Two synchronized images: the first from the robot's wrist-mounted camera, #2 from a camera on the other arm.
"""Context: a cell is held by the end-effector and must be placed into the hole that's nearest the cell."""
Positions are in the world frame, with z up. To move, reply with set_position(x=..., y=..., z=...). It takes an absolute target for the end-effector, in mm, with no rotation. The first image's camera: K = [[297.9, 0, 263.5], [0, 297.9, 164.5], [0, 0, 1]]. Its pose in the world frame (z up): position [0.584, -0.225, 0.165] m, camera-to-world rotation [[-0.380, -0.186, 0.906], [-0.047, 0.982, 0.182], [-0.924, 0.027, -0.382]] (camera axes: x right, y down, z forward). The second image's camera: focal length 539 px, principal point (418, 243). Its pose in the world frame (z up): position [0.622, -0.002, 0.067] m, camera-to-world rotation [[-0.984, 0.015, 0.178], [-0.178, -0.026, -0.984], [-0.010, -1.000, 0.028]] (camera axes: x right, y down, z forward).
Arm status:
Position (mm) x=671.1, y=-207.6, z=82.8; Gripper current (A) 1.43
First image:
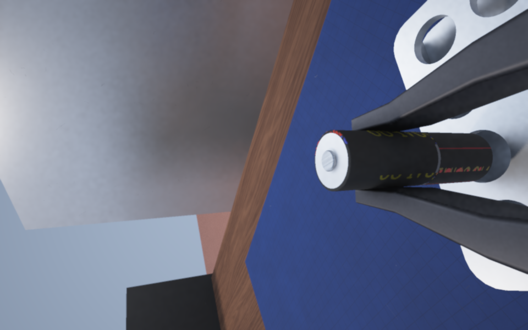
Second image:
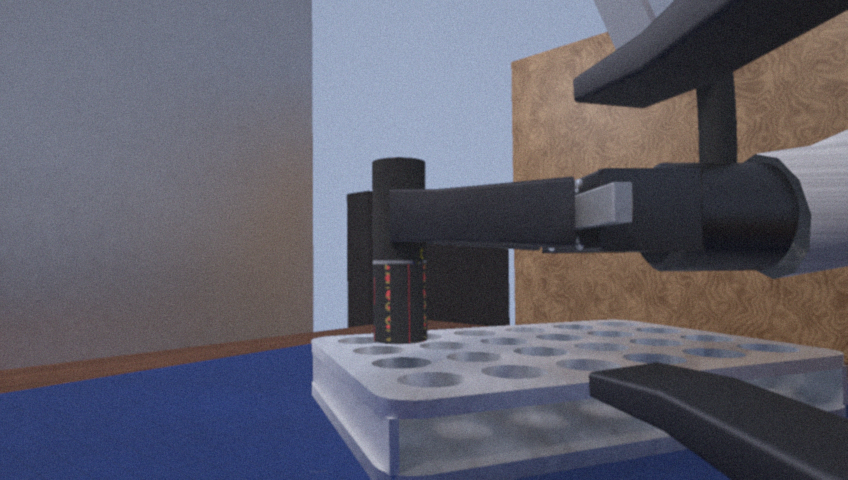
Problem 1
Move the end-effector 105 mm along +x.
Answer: set_position(x=776.1, y=-207.6, z=82.8)
